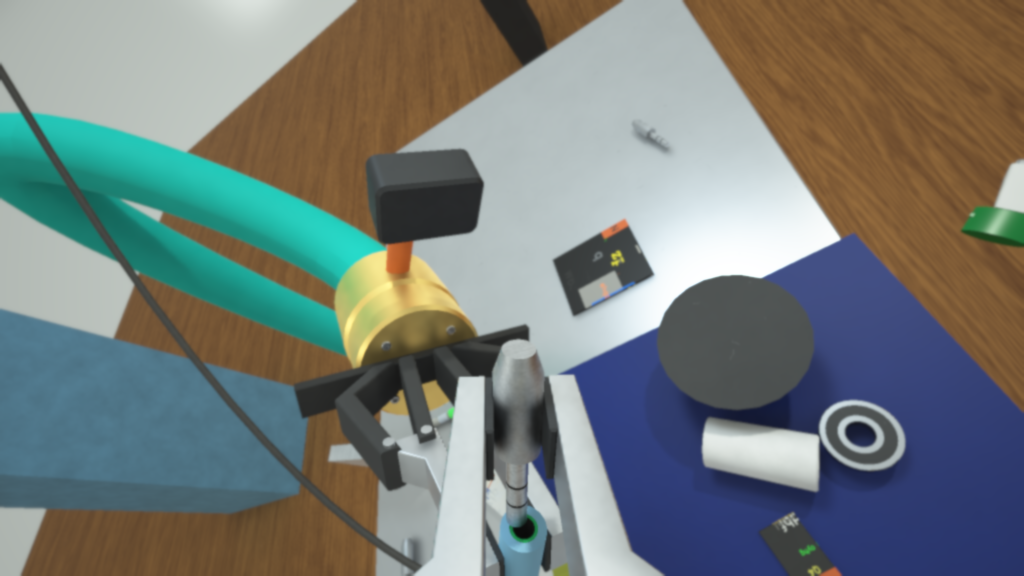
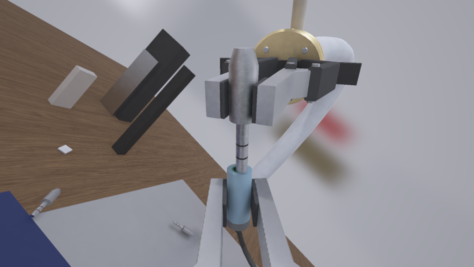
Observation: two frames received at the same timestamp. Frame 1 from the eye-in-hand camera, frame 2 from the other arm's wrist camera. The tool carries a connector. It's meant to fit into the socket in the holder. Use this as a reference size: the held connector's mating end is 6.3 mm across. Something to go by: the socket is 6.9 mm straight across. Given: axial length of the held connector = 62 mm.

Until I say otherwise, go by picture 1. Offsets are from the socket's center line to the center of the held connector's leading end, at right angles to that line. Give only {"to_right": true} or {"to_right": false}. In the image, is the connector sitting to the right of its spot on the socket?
{"to_right": false}

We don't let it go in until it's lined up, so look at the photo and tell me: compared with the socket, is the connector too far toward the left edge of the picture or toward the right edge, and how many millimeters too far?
Toward the left edge, 2.5 mm

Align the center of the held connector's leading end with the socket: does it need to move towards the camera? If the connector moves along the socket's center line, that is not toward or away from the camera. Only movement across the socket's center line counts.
Yes

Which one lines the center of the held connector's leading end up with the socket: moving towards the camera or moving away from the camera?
Towards

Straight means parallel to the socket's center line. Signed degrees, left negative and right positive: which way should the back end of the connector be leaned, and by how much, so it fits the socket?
+4°

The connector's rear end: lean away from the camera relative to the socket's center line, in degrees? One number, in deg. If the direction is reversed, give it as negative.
+8
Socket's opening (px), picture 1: [523, 527]
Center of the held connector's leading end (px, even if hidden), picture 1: [516, 519]
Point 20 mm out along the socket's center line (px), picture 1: [529, 490]
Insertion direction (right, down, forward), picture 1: [-0.05, 0.82, 0.56]
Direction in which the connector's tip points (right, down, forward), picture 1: [0.00, 0.90, 0.44]
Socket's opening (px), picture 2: [239, 169]
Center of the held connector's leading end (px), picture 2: [241, 170]
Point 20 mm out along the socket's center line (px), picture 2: [240, 134]
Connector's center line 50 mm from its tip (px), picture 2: [243, 76]
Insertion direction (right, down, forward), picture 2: [-0.01, 0.96, 0.29]
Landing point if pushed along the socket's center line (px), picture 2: [241, 171]
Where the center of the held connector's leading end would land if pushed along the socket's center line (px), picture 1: [516, 520]

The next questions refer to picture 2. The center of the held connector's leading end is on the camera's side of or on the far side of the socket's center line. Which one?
Camera's side

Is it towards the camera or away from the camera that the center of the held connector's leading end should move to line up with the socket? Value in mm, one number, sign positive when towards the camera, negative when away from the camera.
-2.8
